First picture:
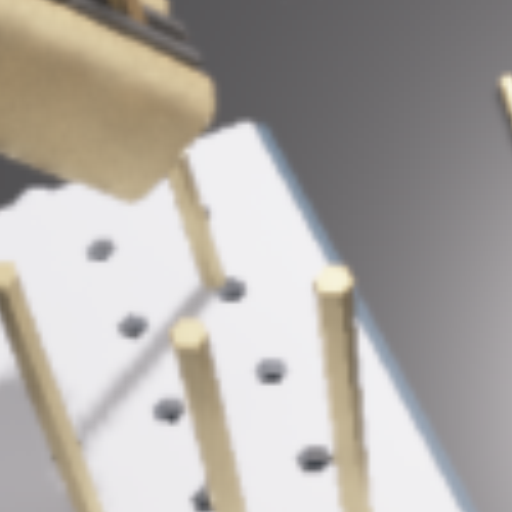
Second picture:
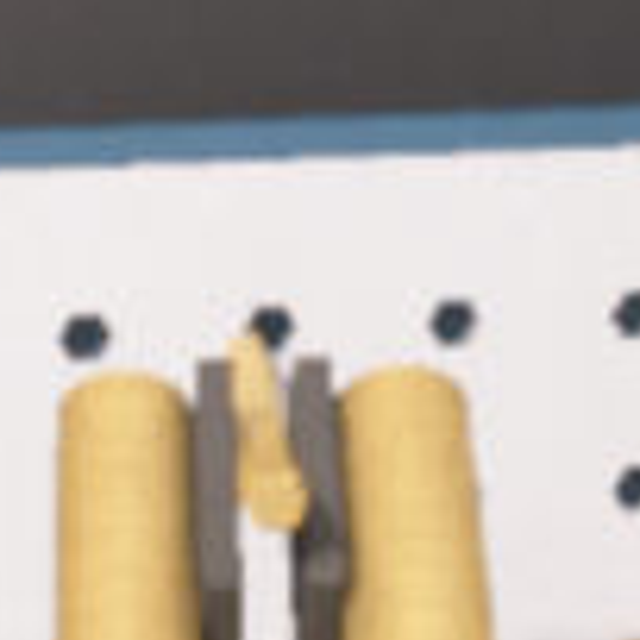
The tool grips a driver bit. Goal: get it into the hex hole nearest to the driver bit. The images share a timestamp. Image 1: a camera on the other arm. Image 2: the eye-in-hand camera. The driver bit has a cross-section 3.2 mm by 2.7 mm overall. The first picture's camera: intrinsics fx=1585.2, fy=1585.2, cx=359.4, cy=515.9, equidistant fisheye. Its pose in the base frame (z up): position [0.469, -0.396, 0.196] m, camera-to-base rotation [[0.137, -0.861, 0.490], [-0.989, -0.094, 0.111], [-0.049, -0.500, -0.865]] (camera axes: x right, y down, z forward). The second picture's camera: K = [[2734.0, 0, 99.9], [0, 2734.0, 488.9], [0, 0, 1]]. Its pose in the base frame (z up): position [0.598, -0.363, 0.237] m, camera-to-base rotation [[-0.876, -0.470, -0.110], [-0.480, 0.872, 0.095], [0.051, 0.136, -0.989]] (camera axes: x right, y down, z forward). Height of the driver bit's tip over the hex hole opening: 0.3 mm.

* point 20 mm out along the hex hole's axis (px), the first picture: (209, 167)
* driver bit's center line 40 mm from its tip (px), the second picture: (269, 476)
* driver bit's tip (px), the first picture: (213, 280)
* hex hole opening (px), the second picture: (271, 331)

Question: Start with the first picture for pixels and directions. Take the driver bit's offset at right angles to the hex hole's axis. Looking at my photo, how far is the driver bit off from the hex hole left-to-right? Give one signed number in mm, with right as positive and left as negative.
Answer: -1.8 mm

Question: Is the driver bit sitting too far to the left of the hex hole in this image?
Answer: Yes
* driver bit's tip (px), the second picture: (244, 354)

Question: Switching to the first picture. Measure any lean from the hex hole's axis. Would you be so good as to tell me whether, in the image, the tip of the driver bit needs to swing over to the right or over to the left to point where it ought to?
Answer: It needs to swing 4° over to the left.

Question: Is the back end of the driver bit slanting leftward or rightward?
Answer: It slants leftward.
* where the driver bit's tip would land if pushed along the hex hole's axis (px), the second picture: (243, 354)

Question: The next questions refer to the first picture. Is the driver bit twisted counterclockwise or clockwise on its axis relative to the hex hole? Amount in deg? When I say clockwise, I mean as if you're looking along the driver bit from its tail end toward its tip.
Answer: Unclear from this view: probably between 27 deg clockwise and 4 deg counterclockwise. I'd look again from closer, or from another side.

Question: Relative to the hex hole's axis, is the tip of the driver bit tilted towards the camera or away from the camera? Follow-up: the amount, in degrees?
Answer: towards, 3 deg

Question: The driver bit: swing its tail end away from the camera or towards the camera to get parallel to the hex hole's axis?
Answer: towards
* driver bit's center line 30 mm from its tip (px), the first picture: (150, 81)

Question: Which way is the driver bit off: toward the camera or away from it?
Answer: Away from the camera, 1.5 mm.

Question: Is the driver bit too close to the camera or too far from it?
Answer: Too far
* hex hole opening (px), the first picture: (231, 289)
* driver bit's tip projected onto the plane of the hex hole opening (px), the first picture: (214, 282)

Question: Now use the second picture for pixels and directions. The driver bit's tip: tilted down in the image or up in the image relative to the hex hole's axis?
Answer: up
